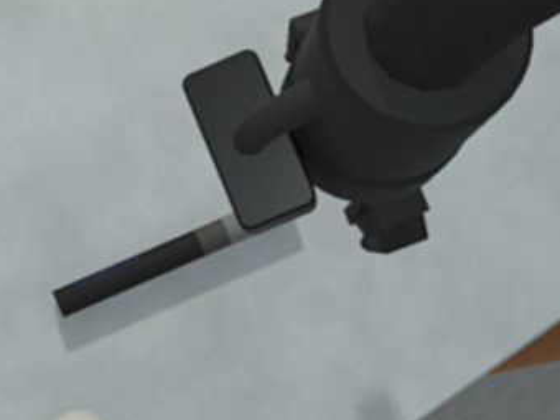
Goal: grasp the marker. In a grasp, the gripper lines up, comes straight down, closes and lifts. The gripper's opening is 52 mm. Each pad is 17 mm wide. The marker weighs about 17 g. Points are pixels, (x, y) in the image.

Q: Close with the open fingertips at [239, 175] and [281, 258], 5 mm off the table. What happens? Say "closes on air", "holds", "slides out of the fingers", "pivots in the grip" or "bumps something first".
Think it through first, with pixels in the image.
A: Way in: clear.
The fingers overlap it by 11 mm from their tips.
Width at the pads: 16 mm
Once gripped, the pads press on it head-on.
Weight: about 17 g
Center of mass: [175, 253], 52 mm horizontally from the middle of where it's gripped
The pads can hold that.
Answer: holds
